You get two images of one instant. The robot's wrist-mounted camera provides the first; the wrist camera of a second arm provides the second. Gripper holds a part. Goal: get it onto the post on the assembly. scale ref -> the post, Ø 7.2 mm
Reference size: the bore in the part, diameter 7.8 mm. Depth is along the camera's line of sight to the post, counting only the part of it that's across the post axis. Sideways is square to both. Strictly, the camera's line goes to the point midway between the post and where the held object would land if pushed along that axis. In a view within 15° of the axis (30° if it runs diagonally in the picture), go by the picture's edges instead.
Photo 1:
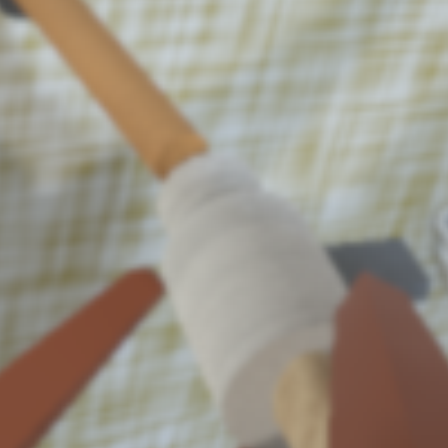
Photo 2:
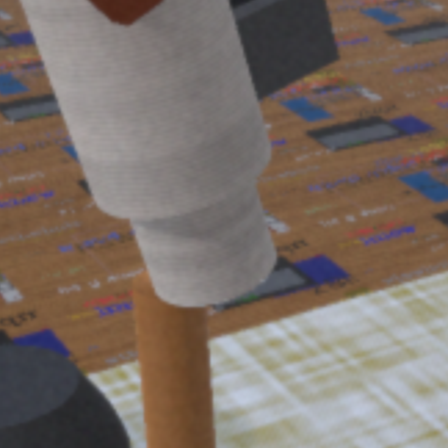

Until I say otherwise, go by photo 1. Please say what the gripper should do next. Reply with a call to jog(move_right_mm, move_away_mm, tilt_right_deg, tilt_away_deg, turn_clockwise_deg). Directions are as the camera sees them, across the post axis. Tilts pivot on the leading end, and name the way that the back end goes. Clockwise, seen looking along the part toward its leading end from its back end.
jog(0.3, -5.4, 8, 10, 0)
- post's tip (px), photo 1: (181, 160)
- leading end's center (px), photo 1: (207, 195)
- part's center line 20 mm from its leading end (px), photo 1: (260, 302)
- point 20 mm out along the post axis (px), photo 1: (269, 266)
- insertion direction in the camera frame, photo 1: [-0.50, -0.59, 0.63]
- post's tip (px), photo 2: (168, 281)
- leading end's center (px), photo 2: (216, 272)
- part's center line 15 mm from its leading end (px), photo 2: (172, 139)
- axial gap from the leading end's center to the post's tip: 1.9 mm
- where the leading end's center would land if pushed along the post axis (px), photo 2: (217, 289)
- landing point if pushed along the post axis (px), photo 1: (199, 186)
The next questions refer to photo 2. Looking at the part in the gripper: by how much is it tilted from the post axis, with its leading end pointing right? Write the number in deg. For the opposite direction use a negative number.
13
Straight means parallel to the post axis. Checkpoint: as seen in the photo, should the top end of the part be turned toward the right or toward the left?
right
